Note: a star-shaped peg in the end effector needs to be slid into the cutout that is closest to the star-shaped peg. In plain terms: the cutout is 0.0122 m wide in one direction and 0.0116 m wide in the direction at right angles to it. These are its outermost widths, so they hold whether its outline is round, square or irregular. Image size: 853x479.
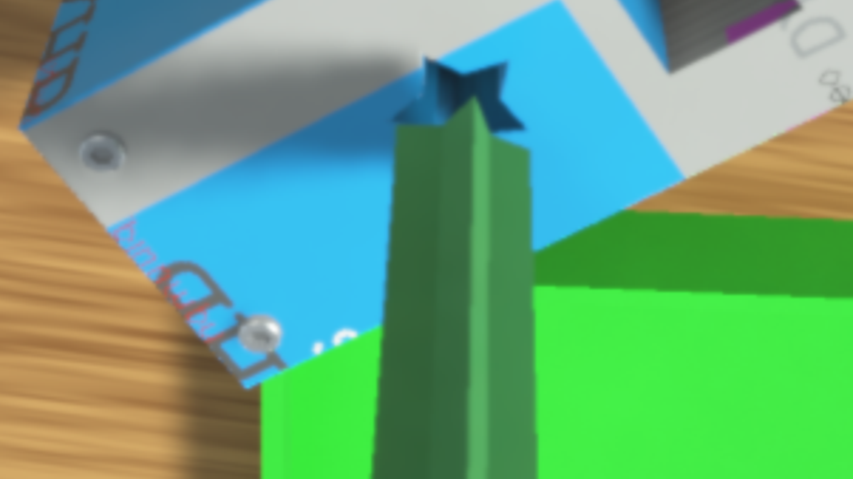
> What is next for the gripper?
Roll the star-shaped peg 28 degrees clockwise, as seen from its back end. Then push it straight in.
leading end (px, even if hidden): x=459, y=150
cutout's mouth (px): x=460, y=107
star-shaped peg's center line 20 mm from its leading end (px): x=454, y=304
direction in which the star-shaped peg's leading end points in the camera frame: [0.00, -0.49, 0.87]
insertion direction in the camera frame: [0.00, -0.49, 0.87]
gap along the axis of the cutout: 6.4 mm
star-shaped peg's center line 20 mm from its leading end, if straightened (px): x=454, y=304
